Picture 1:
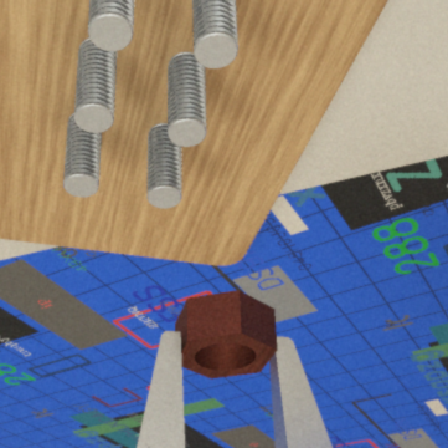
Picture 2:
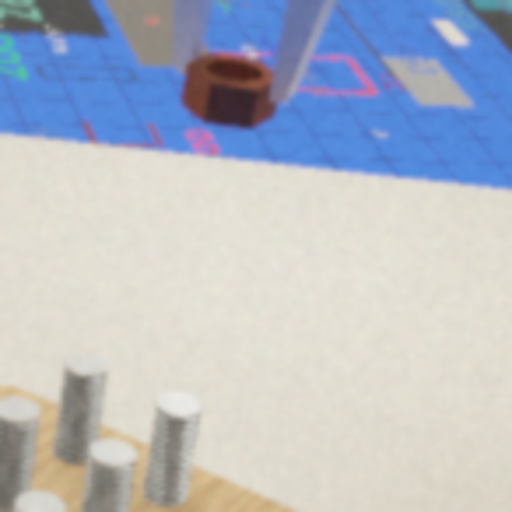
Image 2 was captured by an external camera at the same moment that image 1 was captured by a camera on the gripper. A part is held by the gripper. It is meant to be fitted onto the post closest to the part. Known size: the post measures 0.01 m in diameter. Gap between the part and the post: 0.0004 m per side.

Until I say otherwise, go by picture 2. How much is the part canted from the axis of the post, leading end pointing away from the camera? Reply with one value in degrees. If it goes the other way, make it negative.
0

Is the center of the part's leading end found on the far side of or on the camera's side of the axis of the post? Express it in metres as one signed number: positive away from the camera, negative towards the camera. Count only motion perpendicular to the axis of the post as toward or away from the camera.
0.0001

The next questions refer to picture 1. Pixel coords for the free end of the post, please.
(215, 52)

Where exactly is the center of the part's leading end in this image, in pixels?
(223, 315)

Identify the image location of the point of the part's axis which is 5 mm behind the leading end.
(224, 339)

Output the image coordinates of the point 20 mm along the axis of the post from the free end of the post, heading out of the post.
(218, 122)

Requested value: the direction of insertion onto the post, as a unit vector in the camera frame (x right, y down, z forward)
[0.02, -0.90, 0.43]

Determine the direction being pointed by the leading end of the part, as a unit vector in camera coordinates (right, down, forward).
[0.01, -0.90, 0.43]

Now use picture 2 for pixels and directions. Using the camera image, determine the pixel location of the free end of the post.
(179, 403)

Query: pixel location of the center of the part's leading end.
(227, 111)

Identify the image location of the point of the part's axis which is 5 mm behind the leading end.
(231, 87)

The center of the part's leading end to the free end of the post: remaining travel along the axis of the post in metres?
0.0655 m

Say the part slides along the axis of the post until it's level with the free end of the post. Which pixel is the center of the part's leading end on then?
(178, 403)

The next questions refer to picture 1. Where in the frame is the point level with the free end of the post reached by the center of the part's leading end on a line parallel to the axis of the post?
(214, 51)
